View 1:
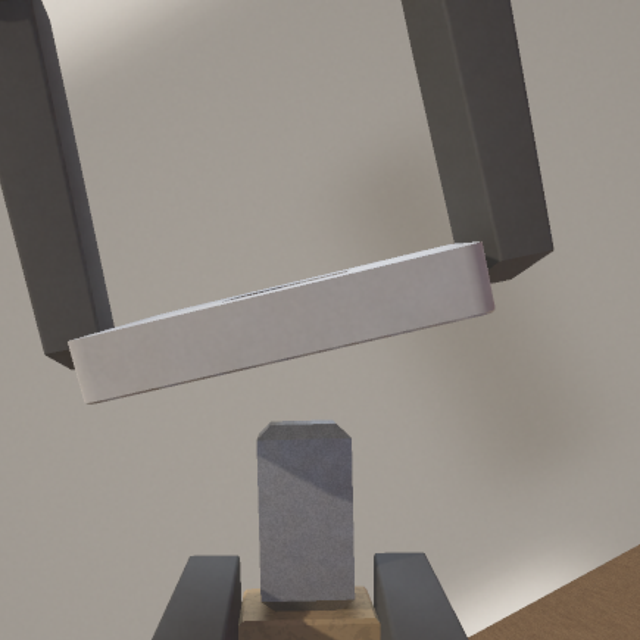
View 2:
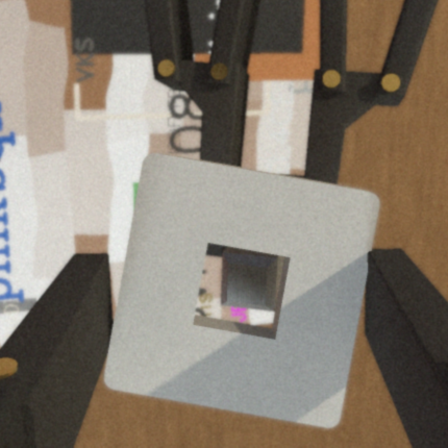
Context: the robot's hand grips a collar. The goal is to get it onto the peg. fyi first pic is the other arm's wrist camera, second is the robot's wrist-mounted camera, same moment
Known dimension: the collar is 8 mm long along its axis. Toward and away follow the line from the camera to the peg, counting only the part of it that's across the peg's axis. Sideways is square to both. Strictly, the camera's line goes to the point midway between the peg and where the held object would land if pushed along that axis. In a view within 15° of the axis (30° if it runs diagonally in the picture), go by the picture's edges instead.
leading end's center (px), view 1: [300, 340]
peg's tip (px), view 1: [302, 422]
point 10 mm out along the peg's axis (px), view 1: [301, 354]
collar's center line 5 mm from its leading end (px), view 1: [292, 305]
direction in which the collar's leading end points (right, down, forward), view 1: [0.23, 0.96, 0.16]
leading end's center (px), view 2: [239, 282]
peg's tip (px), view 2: [247, 284]
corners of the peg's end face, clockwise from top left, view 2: [228, 263], [267, 267], [265, 305], [226, 301]
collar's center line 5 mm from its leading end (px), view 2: [240, 287]
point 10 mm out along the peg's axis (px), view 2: [240, 298]
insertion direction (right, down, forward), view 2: [0.21, -0.11, 0.97]
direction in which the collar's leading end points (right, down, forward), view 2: [0.00, -0.02, 1.00]
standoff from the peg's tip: 11.9 mm
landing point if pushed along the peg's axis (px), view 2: [248, 266]
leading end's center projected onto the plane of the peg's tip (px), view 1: [302, 424]

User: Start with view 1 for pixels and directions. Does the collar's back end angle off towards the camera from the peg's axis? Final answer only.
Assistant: yes

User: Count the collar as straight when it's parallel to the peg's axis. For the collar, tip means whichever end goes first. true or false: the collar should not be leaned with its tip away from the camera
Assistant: true

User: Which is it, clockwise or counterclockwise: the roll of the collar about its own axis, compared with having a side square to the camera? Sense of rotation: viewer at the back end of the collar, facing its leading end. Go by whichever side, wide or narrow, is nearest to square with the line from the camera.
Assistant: clockwise

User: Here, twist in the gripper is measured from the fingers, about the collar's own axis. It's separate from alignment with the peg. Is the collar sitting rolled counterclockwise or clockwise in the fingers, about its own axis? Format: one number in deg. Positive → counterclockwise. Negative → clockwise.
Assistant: -12

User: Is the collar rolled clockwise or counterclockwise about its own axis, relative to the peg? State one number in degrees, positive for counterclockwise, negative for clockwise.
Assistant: -7

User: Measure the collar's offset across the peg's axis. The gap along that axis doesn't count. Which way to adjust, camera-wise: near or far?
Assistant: Far.

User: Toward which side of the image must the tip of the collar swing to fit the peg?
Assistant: Left

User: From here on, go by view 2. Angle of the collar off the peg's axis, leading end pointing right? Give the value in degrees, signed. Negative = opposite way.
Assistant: -9

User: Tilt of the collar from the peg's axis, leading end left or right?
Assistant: left

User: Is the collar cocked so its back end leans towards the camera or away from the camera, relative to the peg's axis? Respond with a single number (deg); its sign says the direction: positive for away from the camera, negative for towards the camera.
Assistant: -10
